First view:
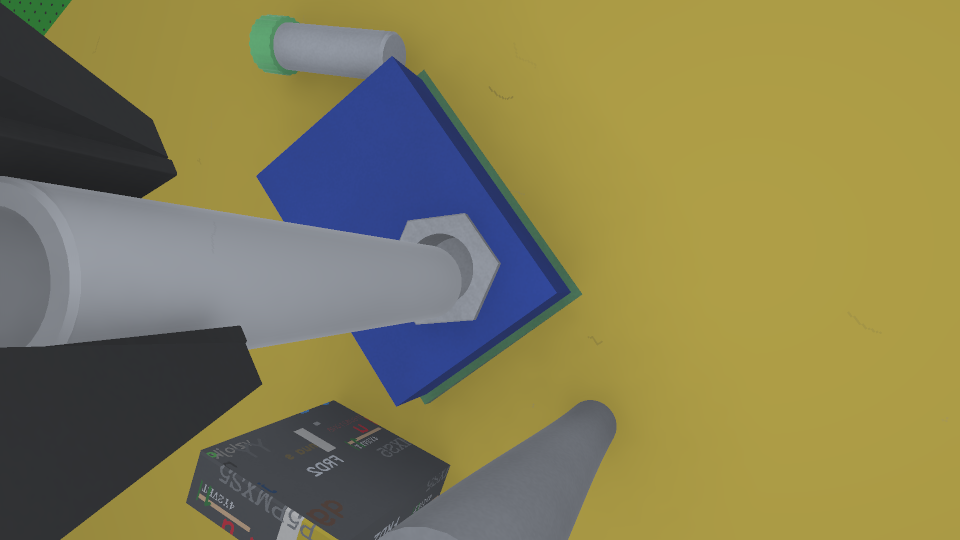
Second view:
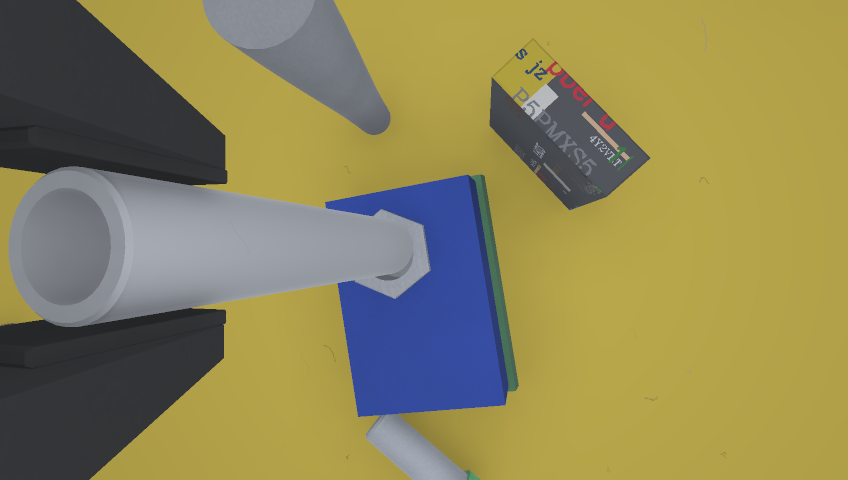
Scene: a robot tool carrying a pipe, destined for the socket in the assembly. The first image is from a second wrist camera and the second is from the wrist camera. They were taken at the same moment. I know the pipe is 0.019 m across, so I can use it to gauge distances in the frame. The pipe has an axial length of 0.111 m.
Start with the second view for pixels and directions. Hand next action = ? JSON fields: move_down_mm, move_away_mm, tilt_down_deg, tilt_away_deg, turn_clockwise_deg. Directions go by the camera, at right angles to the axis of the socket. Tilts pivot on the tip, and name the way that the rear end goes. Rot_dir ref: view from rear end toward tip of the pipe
{"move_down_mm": 2.6, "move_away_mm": 2.4, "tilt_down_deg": 2, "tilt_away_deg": -2, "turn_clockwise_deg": 0}
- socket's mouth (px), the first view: (439, 269)
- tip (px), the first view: (426, 282)
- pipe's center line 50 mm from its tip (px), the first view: (331, 282)
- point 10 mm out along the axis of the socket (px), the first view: (424, 268)
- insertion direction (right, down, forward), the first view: [0.30, 0.03, 0.95]
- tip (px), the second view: (386, 246)
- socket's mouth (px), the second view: (387, 254)
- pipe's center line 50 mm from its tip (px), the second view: (316, 246)
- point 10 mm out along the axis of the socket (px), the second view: (378, 255)
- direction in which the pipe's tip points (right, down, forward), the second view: [0.26, 0.02, 0.96]
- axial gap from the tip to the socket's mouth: 7.5 mm
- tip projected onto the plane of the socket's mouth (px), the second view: (393, 246)
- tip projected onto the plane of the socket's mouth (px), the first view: (437, 282)
